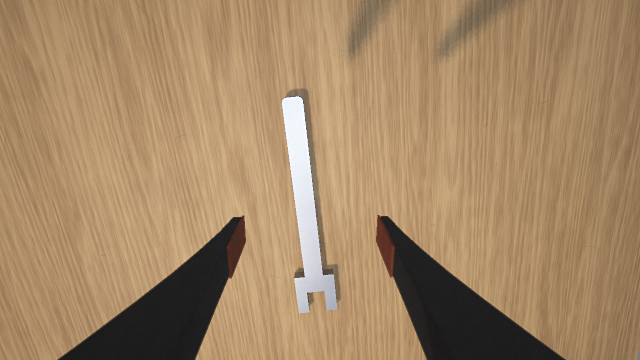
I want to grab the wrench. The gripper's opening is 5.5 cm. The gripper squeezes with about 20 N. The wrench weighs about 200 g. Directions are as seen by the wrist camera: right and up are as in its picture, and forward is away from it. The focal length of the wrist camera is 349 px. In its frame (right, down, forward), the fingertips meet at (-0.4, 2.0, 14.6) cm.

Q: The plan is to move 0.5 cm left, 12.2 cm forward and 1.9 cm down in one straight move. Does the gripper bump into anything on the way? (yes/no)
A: no
